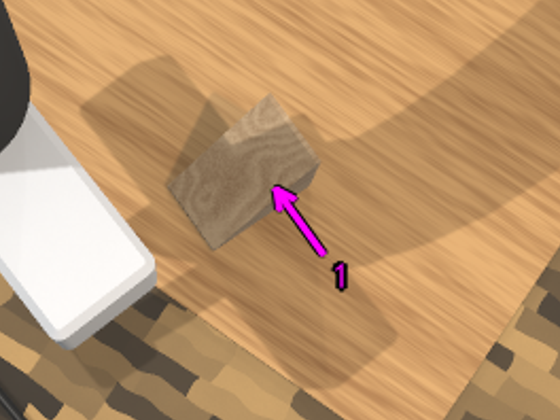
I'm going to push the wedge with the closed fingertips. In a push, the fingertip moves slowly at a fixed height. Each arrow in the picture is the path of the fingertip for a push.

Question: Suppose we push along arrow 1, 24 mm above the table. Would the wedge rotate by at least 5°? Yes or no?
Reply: No
